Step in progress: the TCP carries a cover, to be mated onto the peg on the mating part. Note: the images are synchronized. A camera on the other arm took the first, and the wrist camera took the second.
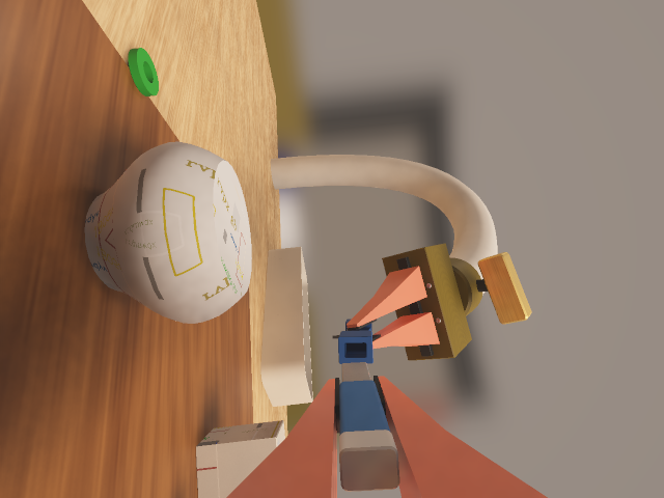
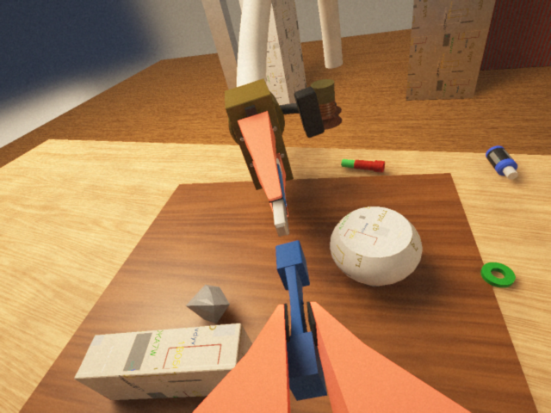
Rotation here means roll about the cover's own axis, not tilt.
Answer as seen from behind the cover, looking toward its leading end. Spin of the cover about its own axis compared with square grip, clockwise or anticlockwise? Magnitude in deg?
12 deg anticlockwise
